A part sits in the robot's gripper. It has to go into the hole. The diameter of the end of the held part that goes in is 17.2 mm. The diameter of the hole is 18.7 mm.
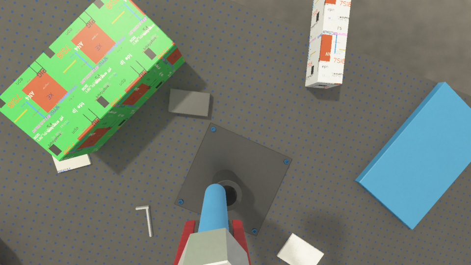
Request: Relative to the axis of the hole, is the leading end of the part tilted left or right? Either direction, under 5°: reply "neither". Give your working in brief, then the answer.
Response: Leading end at [215, 192]
50 mm back along its center line: [214, 223]
If it were straight, that would be at [214, 223]
The difference has a component of 0.0 px right
At about 1.67 px/mm, that's 0.0 / 1.67 = 0.0 mm
Its tail end leans asin(0.0 / 50) = 0° that way
=> neither
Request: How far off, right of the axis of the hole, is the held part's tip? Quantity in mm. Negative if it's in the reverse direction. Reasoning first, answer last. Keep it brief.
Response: Leading end at [215, 192], hole at [226, 195]
Gap along the axis ≈ 4.3 mm
Pushed straight in, it lands at [215, 191]
Its miss has a component of 10.9 px left
Scale that way ≈ 1.15 px/mm
Offset = 10.9 / 1.15 = 9.5 mm
=> -9.5
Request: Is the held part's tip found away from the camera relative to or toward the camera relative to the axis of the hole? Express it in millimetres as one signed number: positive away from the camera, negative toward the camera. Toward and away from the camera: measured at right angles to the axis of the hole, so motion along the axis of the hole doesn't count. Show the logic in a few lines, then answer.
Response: Leading end at [215, 192], hole at [226, 195]
Gap along the axis ≈ 4.3 mm
Pushed straight in, it lands at [215, 191]
Its miss has a component of 5.5 px toward the camera
Scale that way ≈ 1.12 px/mm
Offset = 5.5 / 1.12 = 4.9 mm
=> -4.9
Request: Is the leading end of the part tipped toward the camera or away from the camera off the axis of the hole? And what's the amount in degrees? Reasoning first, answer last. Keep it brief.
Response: If it were straight, the part would be seen about 21° from end-on
It's seen about 21° from end-on
Its tail end leans 21 - 21 = 0°
=> 0°
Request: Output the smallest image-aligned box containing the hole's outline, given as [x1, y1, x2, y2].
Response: [215, 185, 237, 206]
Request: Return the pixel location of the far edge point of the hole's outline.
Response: [226, 206]
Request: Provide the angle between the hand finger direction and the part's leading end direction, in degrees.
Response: 19
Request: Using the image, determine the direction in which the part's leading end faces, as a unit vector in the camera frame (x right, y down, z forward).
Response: [-0.08, -0.07, 0.99]
